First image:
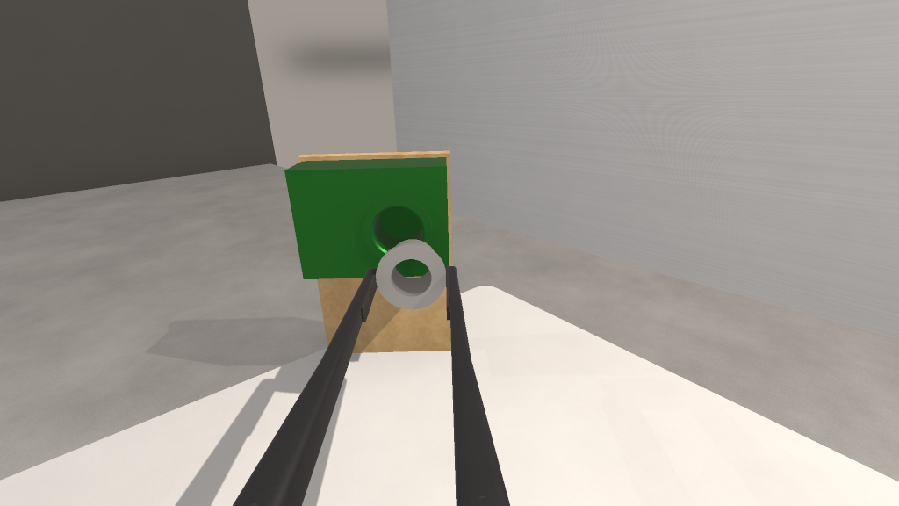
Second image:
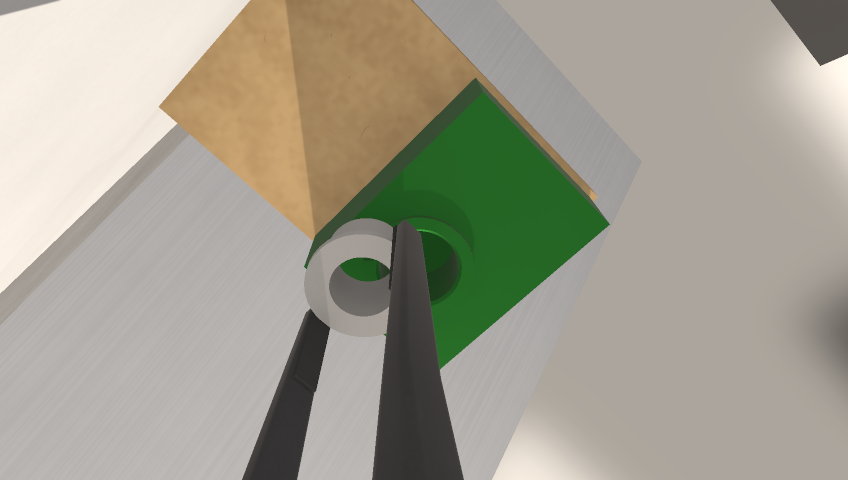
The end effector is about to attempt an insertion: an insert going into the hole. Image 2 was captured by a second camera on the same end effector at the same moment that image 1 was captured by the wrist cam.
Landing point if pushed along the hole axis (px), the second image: (367, 251)
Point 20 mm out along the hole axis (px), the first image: (392, 250)
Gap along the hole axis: 2 mm
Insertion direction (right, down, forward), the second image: [-0.01, -0.38, 0.93]
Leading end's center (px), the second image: (367, 254)
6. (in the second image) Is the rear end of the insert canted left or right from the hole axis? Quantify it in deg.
0°
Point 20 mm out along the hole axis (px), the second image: (419, 306)
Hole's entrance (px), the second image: (418, 269)
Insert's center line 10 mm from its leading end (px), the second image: (364, 273)
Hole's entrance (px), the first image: (397, 231)
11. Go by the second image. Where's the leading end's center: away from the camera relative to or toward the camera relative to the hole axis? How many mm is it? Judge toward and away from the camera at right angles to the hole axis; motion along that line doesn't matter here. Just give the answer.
4 mm toward
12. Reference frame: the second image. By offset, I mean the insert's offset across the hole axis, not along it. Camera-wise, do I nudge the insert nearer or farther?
farther
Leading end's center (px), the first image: (413, 261)
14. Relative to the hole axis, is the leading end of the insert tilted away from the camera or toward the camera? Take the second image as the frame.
Toward
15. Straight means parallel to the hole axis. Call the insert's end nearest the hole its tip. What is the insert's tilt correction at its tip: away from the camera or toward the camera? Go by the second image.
The tip needs 3° away from the camera.
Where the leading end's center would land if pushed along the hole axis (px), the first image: (413, 259)
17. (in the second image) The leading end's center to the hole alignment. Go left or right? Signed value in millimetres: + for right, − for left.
13
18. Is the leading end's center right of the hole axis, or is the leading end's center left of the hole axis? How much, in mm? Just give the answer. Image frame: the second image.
13 mm left
